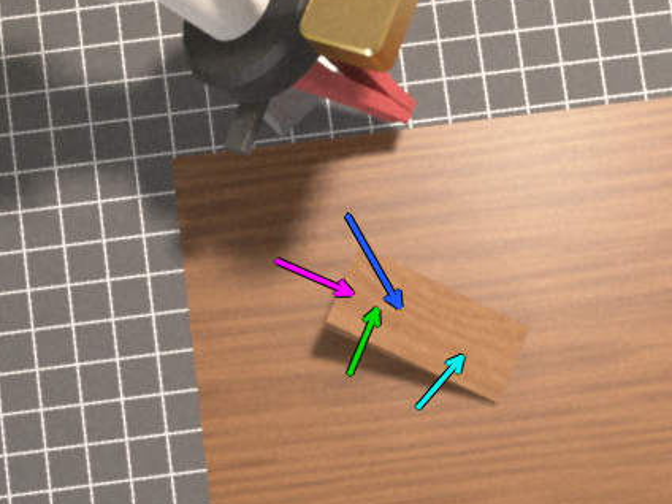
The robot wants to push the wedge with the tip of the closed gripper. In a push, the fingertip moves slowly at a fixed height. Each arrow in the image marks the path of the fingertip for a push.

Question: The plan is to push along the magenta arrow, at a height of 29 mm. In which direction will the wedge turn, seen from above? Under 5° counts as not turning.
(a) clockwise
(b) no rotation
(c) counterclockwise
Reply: b

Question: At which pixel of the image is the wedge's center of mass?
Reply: (405, 315)

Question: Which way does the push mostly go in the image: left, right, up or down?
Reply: right

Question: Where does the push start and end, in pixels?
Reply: From (277, 261) to (350, 292)
